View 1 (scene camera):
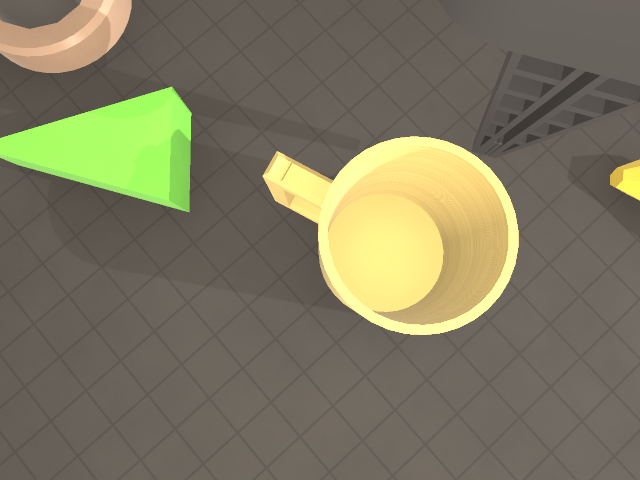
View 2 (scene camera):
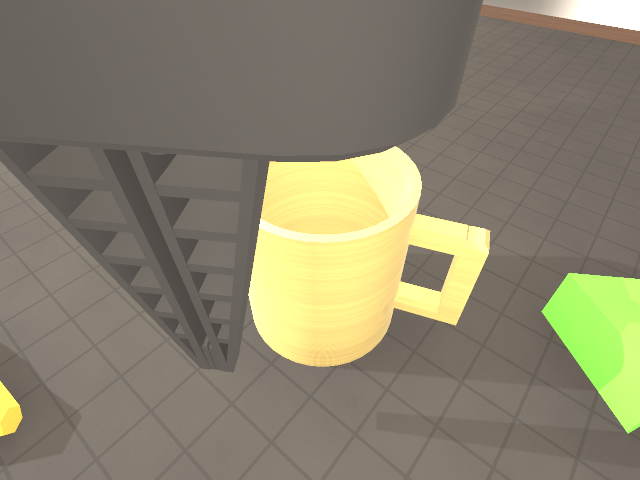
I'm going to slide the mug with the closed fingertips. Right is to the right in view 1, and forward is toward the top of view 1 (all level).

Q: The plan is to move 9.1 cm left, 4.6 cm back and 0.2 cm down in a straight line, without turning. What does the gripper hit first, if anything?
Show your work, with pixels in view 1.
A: Path of the gripper's tip: [485, 148] to [297, 242]
Height above the table: 3.8 cm to 3.6 cm
After 2.5 cm, a finger hits the mug at [446, 142].
Answer: The mug
